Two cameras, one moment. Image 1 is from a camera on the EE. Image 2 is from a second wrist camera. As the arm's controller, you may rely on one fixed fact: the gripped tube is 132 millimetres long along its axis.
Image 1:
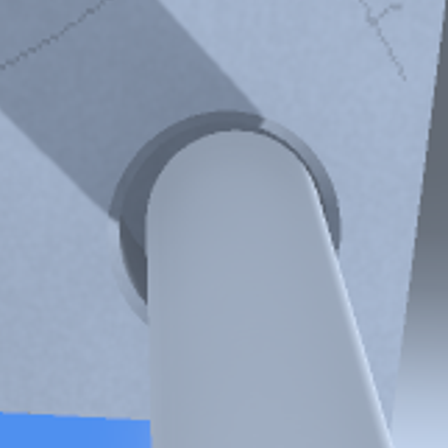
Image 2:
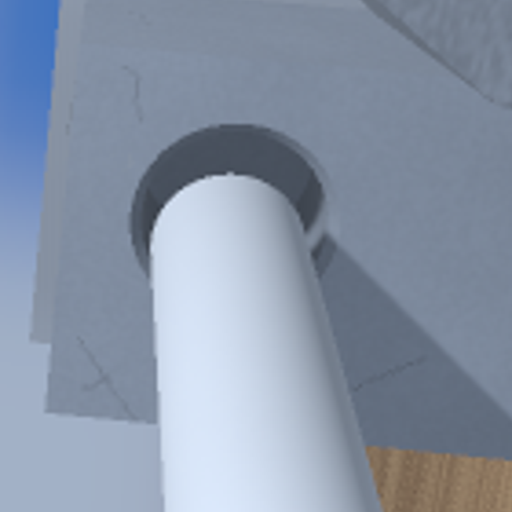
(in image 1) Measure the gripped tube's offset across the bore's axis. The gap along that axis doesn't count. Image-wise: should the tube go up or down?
Down

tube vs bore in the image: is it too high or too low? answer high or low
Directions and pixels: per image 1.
high

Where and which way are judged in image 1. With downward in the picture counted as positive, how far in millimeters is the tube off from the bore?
-1.6 mm

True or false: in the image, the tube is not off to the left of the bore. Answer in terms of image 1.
True
